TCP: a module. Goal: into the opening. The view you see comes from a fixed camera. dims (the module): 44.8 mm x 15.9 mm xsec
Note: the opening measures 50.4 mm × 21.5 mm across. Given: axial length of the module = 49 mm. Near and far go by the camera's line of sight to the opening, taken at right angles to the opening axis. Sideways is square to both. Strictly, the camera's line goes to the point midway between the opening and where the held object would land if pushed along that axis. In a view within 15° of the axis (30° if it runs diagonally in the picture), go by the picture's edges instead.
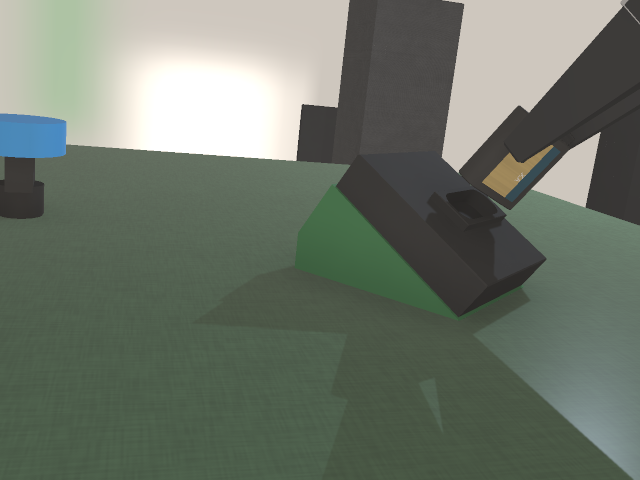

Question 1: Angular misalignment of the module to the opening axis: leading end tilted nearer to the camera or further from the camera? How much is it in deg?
Nearer, 10°
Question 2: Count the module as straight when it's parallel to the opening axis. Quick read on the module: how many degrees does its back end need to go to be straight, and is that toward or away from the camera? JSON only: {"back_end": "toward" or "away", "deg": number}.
{"back_end": "toward", "deg": 10}
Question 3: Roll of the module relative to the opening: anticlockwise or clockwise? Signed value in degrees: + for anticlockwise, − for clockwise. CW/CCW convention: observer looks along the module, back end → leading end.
-31
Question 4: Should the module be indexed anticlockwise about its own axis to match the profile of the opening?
Yes
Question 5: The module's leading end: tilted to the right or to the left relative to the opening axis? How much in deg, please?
Left, 3°
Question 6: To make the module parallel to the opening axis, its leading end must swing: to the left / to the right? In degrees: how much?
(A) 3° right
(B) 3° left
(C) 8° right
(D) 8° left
A
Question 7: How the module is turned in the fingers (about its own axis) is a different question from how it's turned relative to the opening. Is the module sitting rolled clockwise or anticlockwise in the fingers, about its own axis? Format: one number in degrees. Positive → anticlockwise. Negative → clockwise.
-31
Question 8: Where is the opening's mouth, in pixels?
(472, 203)
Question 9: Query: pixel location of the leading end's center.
(484, 191)
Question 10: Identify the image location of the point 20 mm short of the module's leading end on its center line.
(508, 165)
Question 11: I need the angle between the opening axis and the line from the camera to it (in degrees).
70°
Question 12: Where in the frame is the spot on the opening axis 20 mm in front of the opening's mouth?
(494, 178)
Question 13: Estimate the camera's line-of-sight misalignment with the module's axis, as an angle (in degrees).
81°
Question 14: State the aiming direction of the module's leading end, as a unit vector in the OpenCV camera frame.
[-0.61, 0.71, 0.35]
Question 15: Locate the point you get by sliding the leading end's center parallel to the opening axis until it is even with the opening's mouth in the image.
(473, 204)
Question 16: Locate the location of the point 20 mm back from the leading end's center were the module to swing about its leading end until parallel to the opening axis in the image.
(506, 165)
